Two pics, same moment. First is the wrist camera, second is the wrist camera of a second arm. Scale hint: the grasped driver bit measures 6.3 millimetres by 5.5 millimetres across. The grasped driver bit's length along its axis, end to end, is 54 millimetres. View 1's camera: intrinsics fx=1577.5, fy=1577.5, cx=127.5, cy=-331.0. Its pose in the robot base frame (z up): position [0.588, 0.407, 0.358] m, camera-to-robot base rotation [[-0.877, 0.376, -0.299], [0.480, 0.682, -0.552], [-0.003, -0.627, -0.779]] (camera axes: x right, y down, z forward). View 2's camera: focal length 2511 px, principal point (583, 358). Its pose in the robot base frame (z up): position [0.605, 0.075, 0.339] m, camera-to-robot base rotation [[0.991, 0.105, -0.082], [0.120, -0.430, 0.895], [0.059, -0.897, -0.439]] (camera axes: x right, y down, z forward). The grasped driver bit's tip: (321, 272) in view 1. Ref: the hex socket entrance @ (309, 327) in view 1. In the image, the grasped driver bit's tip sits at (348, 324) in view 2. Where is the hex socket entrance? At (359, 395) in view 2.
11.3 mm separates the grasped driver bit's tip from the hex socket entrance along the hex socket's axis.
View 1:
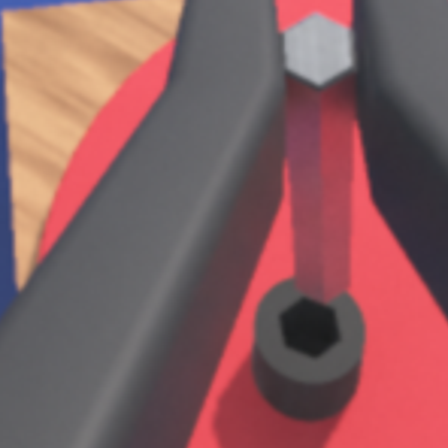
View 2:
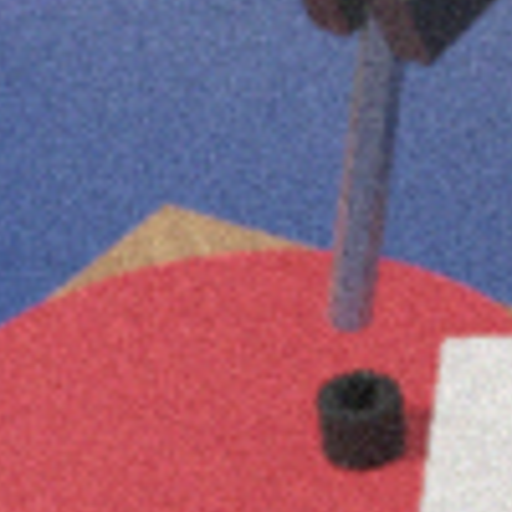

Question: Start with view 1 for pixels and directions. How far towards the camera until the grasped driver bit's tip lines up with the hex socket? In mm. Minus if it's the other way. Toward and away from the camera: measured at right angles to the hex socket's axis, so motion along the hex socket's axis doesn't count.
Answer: -0.1

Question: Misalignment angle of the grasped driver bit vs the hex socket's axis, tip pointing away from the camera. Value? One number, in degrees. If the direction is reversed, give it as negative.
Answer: 13

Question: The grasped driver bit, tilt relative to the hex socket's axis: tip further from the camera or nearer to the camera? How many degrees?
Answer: 13 deg further

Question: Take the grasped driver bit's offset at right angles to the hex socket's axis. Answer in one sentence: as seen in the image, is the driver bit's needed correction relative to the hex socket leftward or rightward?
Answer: Its needed correction is leftward.

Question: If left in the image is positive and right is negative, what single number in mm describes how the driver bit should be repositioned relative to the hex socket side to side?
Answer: +0.7 mm

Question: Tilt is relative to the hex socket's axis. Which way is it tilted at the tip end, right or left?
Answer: right

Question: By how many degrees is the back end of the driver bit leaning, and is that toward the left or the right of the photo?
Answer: 2°, toward the left.

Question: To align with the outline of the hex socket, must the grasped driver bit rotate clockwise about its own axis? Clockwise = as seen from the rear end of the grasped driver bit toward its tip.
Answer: No

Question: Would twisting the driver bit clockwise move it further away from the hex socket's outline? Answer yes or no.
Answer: Yes
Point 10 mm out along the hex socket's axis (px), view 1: (314, 278)
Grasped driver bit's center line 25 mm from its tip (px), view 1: (320, 186)
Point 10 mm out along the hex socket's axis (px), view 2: (352, 334)
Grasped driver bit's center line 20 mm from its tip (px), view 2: (365, 187)
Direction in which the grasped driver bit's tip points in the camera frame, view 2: [-0.15, 0.87, 0.47]
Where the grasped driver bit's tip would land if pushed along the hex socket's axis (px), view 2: (356, 393)
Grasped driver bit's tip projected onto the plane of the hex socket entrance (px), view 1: (315, 328)

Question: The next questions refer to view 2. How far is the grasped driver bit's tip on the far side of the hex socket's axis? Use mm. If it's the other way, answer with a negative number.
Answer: 0.6

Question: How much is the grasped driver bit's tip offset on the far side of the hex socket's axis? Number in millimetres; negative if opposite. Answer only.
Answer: 0.6
